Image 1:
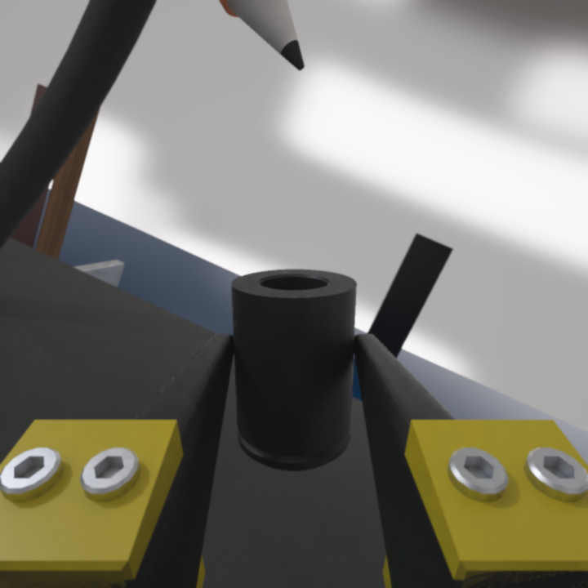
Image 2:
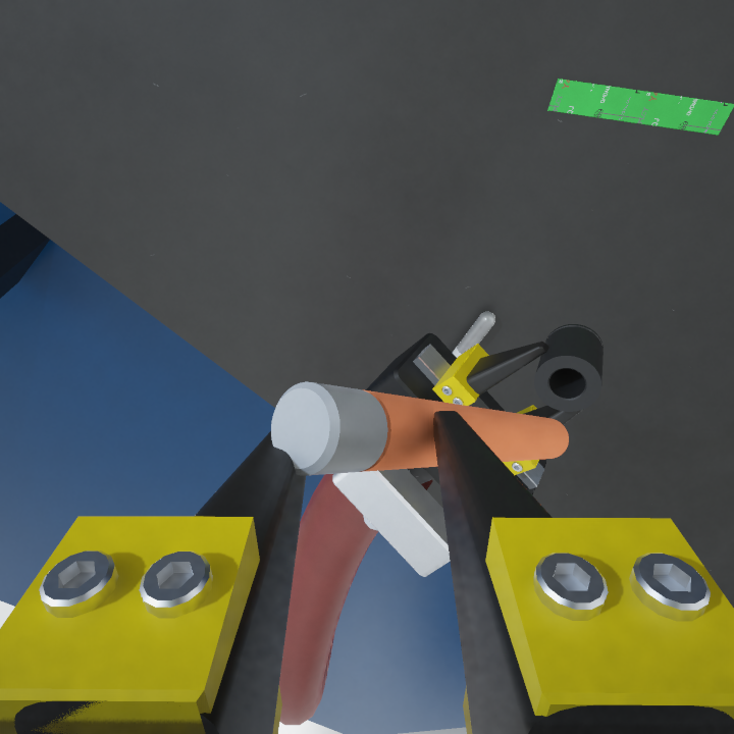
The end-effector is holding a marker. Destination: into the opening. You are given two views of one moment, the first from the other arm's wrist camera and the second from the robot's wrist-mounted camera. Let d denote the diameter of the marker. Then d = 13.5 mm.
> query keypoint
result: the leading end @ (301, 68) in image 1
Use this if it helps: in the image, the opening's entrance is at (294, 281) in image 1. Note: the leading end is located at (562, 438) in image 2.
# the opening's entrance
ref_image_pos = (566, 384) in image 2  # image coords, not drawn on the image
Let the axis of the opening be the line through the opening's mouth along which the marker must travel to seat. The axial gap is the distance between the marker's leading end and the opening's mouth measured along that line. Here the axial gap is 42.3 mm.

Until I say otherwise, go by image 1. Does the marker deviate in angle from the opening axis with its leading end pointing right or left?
right

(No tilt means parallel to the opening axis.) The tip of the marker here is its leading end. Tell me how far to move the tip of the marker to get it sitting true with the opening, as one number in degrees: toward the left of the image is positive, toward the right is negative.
32.0°

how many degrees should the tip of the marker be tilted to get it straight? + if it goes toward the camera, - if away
-11.6°

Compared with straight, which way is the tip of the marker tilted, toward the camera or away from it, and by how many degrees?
Toward the camera, 11.6°

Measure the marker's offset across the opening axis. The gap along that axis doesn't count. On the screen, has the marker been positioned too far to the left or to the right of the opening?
It has been positioned too far to the right.

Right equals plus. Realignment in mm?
-1 mm

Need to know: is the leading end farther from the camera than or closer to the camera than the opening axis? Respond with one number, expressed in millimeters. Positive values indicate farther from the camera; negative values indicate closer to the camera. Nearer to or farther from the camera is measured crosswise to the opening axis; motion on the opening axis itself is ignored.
1
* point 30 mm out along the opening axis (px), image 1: (294, 135)
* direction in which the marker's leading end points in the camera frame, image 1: [0.53, 0.85, 0.05]
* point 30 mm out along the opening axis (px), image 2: (560, 419)
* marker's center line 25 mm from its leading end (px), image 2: (541, 438)
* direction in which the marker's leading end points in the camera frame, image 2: [0.59, 0.13, 0.80]
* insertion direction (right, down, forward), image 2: [0.40, -0.42, 0.81]
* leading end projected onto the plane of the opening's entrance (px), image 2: (570, 385)
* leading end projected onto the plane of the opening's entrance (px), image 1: (300, 280)
